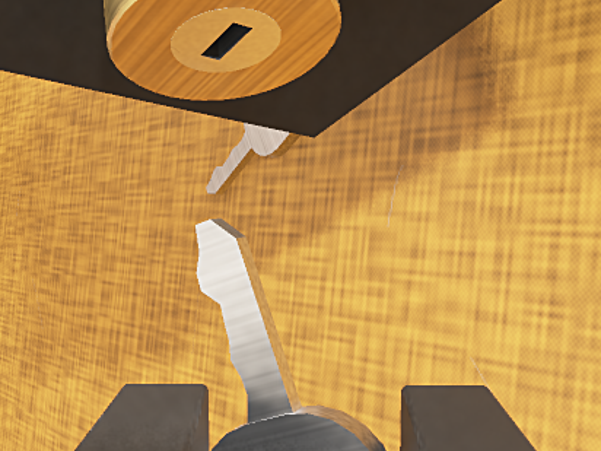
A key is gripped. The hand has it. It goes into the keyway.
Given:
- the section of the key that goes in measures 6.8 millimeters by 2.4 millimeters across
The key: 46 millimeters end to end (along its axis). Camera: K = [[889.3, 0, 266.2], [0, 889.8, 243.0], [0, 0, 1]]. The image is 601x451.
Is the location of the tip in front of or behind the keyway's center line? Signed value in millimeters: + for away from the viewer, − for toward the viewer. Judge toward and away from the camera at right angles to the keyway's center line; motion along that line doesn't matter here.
+5.6
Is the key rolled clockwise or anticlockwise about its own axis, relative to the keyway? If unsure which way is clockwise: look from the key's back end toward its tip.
Clockwise
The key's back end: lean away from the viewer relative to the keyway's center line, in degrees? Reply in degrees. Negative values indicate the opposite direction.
+16.9
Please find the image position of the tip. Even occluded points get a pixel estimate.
(208, 221)
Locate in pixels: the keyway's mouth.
(226, 41)
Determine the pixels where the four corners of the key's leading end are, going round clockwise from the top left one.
(195, 225), (210, 219), (220, 217), (206, 223)
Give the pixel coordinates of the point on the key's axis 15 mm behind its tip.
(249, 348)
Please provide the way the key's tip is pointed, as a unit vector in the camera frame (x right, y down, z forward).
[-0.31, -0.95, 0.05]
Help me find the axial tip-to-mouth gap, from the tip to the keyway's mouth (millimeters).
19.5
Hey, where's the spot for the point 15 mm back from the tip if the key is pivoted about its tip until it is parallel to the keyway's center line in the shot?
(224, 350)
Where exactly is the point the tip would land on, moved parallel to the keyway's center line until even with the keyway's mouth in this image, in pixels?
(189, 72)
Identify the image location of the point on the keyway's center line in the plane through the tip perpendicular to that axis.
(248, 196)
